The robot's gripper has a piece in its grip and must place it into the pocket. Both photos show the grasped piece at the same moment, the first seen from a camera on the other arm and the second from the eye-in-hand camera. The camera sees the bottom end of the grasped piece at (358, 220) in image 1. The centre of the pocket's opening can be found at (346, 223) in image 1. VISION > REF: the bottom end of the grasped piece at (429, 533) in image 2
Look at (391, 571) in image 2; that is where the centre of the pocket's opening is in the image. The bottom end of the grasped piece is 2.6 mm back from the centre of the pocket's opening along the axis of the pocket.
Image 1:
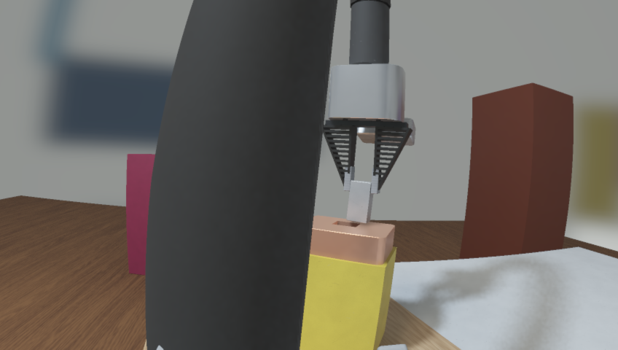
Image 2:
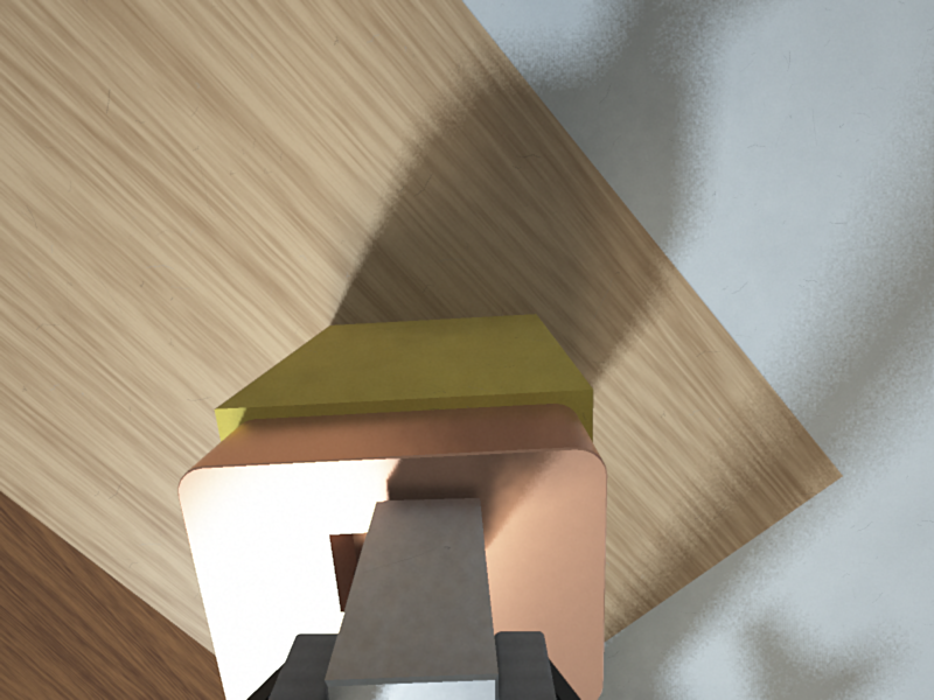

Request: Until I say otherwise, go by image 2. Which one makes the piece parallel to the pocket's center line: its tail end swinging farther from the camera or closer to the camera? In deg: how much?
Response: farther, 1°
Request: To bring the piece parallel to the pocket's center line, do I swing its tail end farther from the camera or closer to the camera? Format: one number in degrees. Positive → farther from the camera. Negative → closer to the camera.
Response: 1
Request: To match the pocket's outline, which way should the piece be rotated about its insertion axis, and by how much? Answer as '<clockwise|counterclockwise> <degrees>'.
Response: counterclockwise 2
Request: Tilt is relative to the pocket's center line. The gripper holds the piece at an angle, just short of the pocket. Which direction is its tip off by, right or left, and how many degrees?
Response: Left, 2 degrees
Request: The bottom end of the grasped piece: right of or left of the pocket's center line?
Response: right
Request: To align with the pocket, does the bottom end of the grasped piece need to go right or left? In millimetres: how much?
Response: left, 6.8 mm
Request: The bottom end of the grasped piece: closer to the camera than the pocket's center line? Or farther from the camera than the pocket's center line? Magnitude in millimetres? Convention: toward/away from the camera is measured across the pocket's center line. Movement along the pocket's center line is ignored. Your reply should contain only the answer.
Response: closer, 13.1 mm
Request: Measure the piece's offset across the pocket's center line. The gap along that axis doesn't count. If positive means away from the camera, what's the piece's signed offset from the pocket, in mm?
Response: -13.1 mm
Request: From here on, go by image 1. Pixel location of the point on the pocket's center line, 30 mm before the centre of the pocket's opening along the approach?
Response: (348, 195)
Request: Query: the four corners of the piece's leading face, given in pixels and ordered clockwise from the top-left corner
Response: (346, 220), (351, 218), (369, 221), (365, 223)
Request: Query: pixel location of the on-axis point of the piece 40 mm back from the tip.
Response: (362, 183)
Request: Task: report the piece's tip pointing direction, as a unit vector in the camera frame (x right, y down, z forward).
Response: [-0.10, 0.99, 0.05]
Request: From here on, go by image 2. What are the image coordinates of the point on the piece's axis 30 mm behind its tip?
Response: (420, 655)
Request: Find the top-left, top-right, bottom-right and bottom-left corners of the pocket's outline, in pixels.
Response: (328, 533), (444, 528), (451, 607), (340, 612)
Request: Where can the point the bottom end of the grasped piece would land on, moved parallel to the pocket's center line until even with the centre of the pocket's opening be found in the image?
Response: (430, 526)
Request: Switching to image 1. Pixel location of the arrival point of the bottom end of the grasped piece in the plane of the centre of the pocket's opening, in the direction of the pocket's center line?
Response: (358, 223)
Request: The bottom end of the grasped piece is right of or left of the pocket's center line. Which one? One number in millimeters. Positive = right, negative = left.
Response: 12.1
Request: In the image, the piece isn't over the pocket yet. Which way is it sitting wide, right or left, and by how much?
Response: Right, 12.1 mm
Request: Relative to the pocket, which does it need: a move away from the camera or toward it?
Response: toward
